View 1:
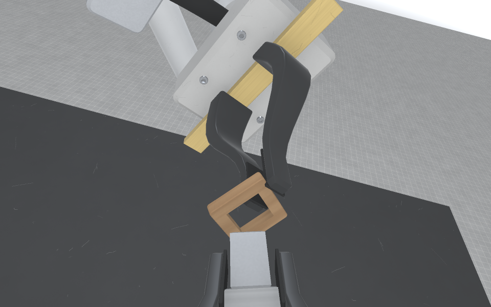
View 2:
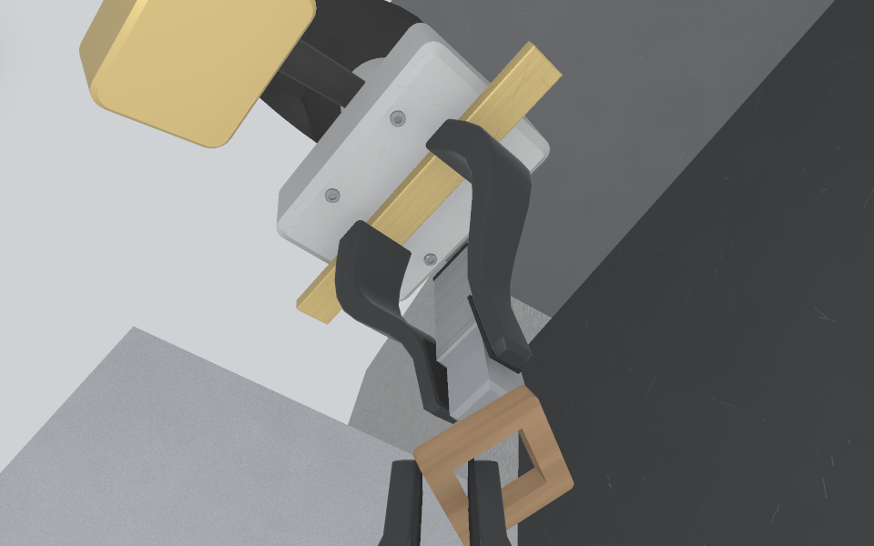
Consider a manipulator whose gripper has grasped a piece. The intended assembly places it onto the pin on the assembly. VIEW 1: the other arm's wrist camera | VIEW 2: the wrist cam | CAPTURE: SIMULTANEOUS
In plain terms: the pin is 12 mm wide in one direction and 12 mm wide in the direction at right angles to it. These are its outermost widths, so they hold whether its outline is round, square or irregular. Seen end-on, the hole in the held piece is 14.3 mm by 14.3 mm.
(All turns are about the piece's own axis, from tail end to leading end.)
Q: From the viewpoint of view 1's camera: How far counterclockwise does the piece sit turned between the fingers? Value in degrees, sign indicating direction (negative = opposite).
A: -24

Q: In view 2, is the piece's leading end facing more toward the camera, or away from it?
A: away

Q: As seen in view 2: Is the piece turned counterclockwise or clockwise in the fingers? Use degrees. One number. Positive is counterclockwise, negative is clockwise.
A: 24

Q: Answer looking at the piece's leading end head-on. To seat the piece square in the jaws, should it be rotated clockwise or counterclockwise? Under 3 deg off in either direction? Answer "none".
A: counterclockwise

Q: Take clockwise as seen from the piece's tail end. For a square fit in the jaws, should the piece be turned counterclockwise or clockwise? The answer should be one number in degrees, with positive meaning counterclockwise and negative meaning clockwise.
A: -24
